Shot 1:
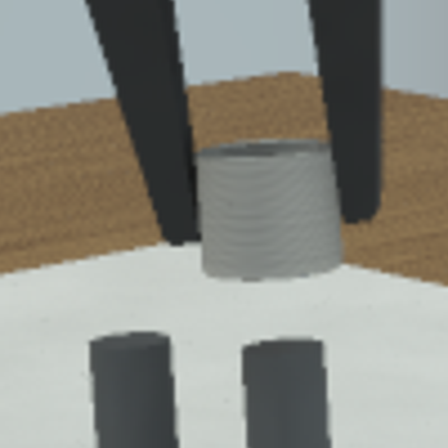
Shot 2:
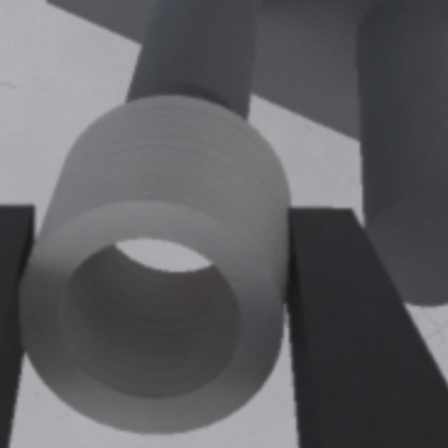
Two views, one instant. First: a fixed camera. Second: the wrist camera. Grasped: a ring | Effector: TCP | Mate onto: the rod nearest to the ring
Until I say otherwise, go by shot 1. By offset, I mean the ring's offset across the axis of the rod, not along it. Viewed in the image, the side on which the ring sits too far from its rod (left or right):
Left
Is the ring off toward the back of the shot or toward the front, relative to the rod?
Toward the front
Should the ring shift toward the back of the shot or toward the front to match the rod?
Toward the back
